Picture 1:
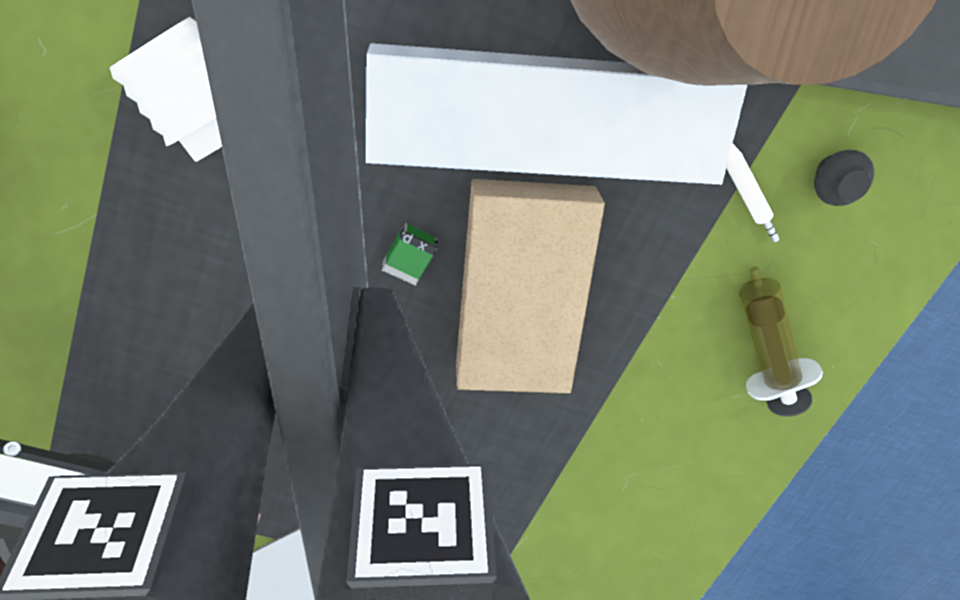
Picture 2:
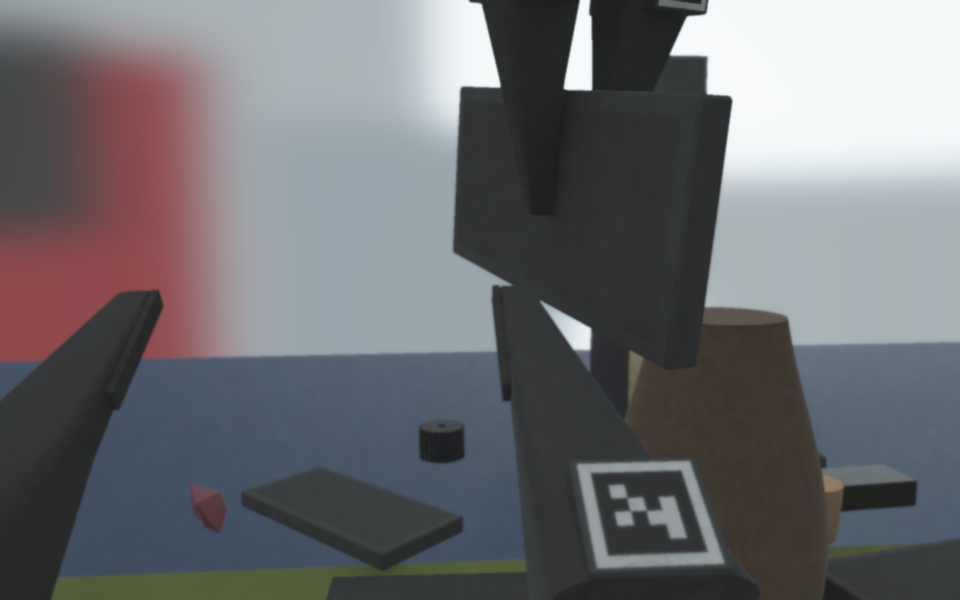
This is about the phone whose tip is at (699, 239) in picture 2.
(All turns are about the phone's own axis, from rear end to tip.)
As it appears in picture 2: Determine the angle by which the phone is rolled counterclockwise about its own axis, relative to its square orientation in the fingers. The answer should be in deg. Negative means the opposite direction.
0
